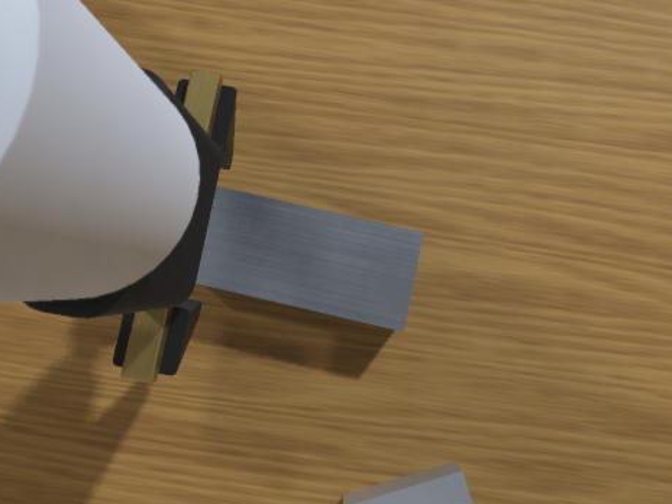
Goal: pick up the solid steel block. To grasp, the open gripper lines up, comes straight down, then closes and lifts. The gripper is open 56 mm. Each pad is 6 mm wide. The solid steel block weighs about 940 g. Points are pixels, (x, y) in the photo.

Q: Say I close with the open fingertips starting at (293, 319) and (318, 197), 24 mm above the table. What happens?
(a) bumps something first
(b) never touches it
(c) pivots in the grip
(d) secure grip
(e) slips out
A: d
